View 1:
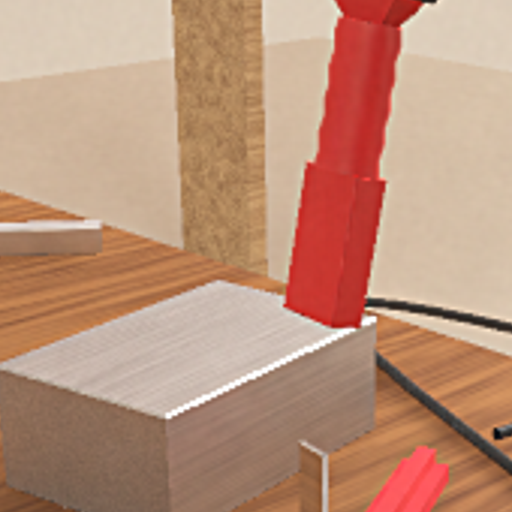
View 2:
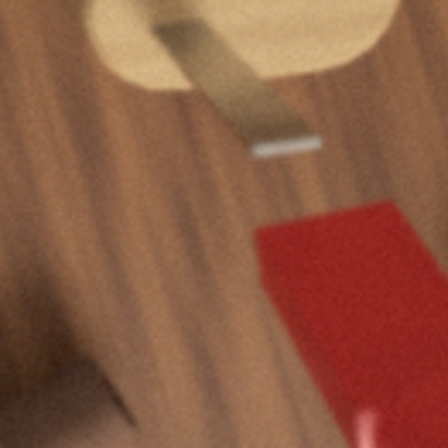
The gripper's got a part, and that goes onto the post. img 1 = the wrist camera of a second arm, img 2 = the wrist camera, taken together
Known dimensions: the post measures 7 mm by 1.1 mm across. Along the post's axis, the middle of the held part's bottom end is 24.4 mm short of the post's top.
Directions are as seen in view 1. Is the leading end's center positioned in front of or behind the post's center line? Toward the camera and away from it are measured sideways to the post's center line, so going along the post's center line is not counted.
In front
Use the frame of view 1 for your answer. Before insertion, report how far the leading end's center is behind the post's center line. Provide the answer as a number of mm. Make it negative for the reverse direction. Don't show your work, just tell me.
-4.7
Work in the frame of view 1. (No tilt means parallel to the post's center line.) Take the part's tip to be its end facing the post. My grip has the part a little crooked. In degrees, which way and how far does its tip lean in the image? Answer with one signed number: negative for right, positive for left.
9°
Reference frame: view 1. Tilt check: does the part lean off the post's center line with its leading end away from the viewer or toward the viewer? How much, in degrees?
7 degrees toward
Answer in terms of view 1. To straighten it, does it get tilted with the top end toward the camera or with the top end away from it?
Top toward
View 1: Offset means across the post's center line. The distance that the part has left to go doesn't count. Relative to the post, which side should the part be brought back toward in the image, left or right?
Left
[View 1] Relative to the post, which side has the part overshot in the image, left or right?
Right
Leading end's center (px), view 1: (321, 318)
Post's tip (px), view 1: (313, 447)
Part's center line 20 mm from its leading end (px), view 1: (342, 191)
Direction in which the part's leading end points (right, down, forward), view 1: [-0.18, 0.92, 0.34]
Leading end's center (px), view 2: (326, 241)
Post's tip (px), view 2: (287, 147)
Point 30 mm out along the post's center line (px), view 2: (407, 278)
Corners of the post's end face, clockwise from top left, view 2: (252, 147), (321, 137), (322, 148), (253, 157)
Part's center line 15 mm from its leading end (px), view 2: (398, 357)
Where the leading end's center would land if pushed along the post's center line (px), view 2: (239, 140)
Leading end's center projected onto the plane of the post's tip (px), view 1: (322, 458)
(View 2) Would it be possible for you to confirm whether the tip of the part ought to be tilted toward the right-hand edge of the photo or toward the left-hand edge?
It ought to be tilted toward the right-hand edge.
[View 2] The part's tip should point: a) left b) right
b
